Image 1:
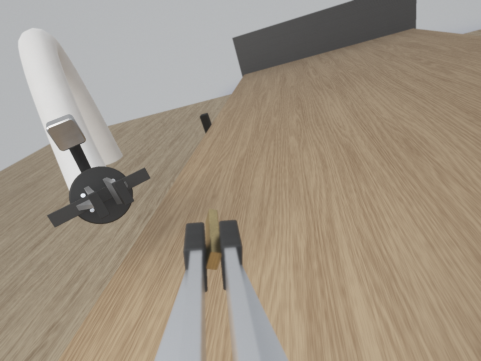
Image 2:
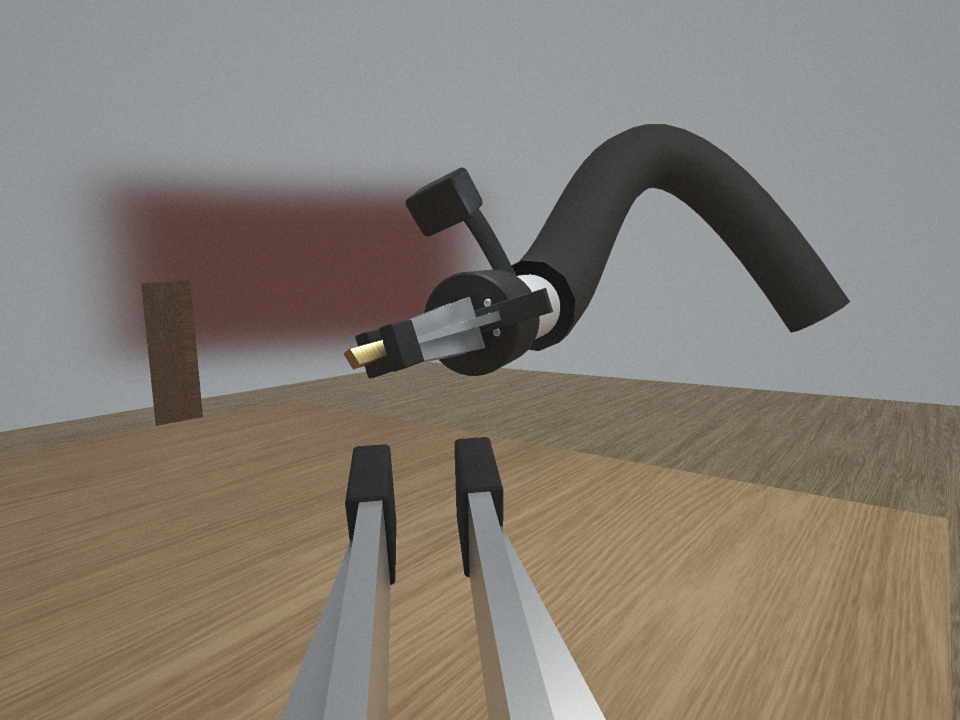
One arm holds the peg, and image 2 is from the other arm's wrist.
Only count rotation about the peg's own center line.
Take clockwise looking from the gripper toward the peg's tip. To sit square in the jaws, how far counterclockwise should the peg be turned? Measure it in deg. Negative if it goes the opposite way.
16.5
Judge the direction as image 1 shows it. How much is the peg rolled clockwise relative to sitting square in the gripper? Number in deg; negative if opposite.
16.5
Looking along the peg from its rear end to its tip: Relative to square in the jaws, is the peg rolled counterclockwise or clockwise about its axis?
clockwise
